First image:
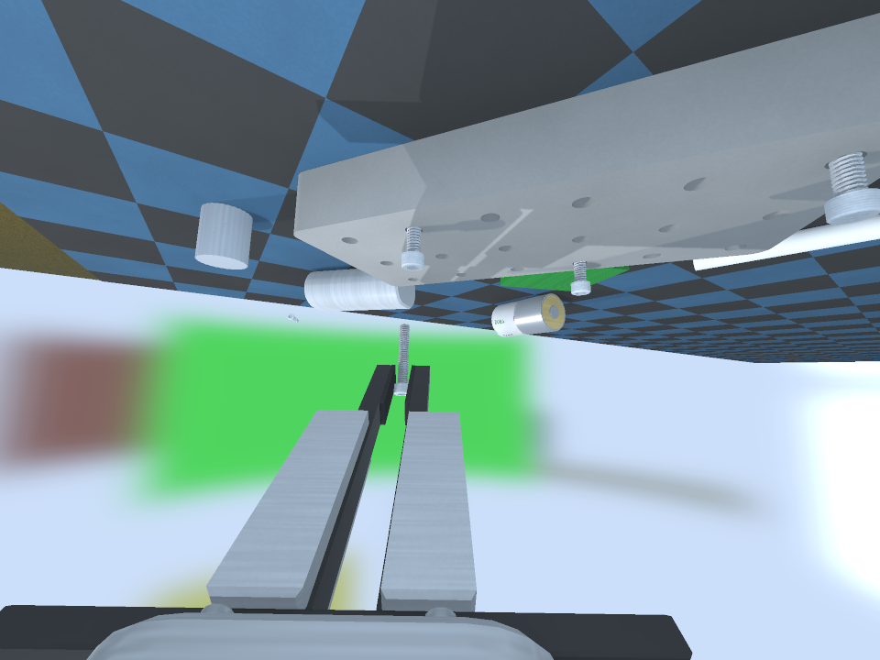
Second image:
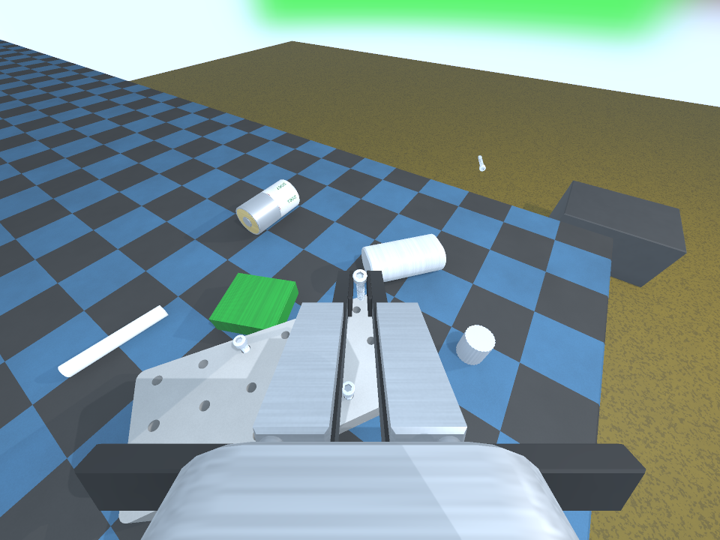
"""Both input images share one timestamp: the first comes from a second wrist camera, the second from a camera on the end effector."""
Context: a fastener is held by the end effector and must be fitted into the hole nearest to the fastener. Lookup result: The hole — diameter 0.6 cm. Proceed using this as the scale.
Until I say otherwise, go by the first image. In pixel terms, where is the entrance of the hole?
[413, 279]
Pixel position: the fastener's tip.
[404, 325]
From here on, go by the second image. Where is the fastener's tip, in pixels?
[361, 297]
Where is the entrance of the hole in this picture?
[356, 309]
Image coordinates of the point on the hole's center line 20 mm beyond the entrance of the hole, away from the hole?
[356, 294]
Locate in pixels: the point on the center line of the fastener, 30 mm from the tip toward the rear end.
[360, 278]
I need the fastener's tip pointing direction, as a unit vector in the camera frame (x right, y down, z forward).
[0.02, 0.44, 0.90]
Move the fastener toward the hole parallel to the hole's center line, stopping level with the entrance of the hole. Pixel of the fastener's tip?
[360, 317]
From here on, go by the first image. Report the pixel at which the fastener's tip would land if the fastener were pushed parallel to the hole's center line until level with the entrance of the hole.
[406, 276]
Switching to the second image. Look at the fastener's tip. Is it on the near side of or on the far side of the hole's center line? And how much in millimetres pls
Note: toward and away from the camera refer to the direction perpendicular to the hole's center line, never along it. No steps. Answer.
Near side, 6 mm
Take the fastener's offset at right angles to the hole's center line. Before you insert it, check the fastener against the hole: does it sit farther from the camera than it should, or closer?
Closer
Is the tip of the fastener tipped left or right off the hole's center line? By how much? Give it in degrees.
Right, 1.4°
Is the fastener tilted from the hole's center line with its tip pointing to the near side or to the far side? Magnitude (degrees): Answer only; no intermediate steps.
Far side, 14.4°
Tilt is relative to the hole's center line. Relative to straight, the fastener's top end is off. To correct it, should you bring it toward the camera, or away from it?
away
